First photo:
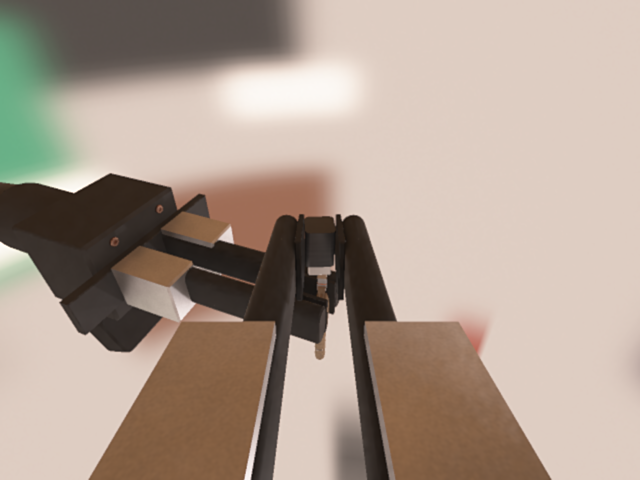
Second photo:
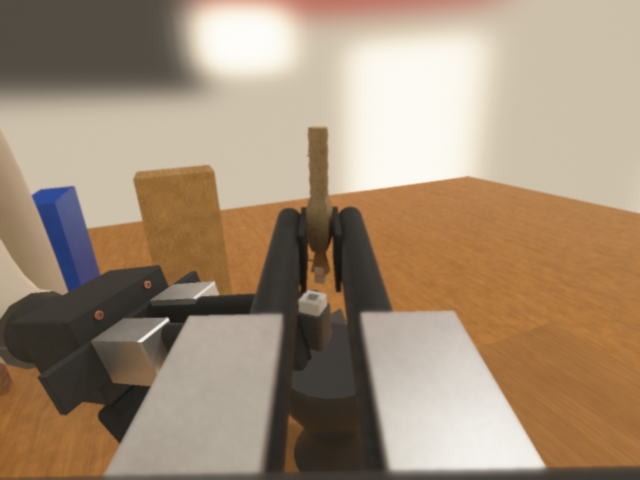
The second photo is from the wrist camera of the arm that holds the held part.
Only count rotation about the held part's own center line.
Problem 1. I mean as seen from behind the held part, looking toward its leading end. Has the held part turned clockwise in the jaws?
Yes
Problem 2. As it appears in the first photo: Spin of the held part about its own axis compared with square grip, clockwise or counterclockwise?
Counterclockwise
